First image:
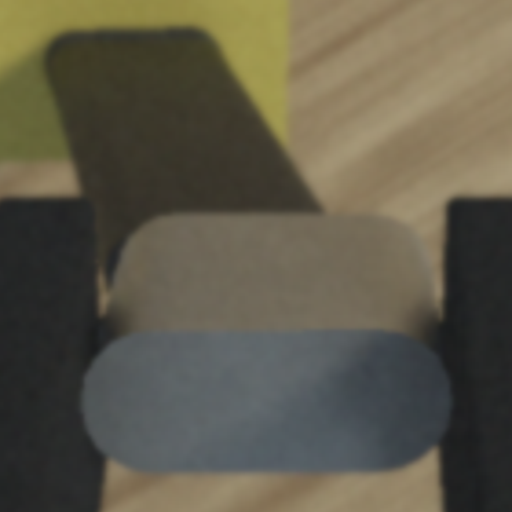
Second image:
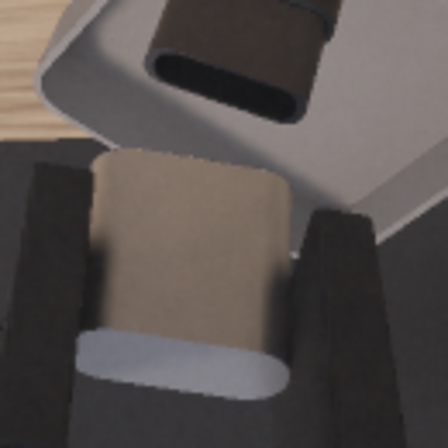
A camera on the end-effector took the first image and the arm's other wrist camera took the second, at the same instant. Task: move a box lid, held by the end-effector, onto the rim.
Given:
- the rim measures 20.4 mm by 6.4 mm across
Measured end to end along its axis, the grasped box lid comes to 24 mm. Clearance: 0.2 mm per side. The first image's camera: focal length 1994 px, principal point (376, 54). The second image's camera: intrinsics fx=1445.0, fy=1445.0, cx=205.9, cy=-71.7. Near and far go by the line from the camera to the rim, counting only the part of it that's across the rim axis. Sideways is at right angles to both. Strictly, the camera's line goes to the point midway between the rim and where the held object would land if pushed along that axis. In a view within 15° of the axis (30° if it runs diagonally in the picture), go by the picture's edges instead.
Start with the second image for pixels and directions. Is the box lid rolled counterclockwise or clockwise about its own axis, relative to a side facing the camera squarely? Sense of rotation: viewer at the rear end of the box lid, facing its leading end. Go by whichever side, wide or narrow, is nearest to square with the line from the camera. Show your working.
Across its leading end, its midline runs from (91, 166) to (289, 199)
Square to the camera, that would run from (90, 175) to (292, 190)
So it's rolled about 8° clockwise
Answer: clockwise

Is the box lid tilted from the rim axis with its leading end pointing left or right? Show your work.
Leading end at (191, 182)
20 mm back along its center line: (180, 332)
If it were straight, that would be at (144, 324)
The difference has a component of 36.3 px right
At about 9.22 px/mm, that's 36.3 / 9.22 = 3.9 mm
Its rear end leans asin(3.9 / 20) = 11° that way, so its leading end points left
Answer: left

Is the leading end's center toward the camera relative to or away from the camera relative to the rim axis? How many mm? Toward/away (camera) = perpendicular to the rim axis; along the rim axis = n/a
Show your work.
The second image: leading end at (191, 182), rim at (224, 86)
The first image: leading end at (275, 274), rim at (254, 325)
Let g be the gap along the axis, d the offset away from the second image's camera, and s the offset to the right in the second image
s ≈ -0.2 mm
In the second image it looks 12.0 mm out along the axis: 0.76 g + 0.65 d = 12.0
In the first image it looks -2.8 mm out along the axis: 0.39 g - 0.85 d - 0.35 s = -2.8
Solving: g = 9.3 mm, d = 7.6 mm
Answer: away, 7.6 mm
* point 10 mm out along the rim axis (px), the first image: (275, 371)
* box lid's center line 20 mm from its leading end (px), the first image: (268, 378)
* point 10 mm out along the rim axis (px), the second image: (204, 149)
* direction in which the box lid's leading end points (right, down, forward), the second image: [0.05, -0.68, 0.73]
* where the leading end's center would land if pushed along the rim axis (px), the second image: (210, 124)
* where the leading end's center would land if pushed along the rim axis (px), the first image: (256, 237)
